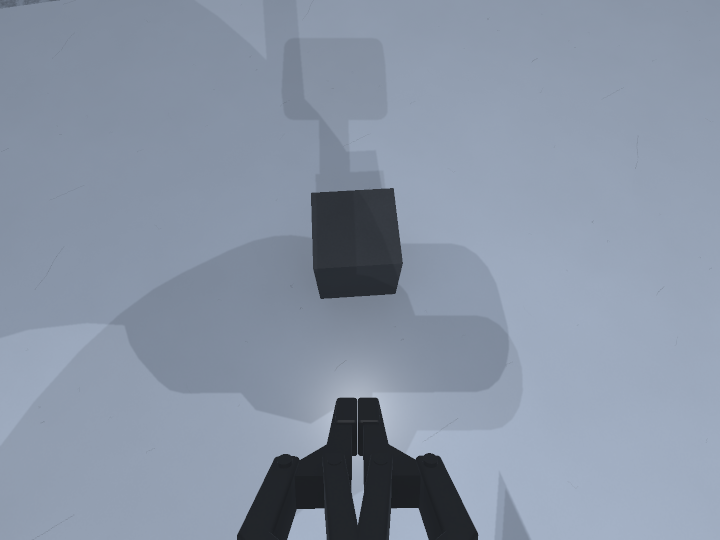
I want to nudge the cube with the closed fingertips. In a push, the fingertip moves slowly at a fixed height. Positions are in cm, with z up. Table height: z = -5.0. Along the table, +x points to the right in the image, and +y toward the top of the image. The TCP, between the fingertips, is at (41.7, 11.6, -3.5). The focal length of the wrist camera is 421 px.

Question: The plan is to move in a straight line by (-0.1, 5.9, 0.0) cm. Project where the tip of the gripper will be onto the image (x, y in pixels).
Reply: (355, 272)

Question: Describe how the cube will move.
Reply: It slides along with almost no turn.

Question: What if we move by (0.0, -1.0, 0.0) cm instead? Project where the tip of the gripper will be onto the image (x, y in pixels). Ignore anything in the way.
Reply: (357, 441)
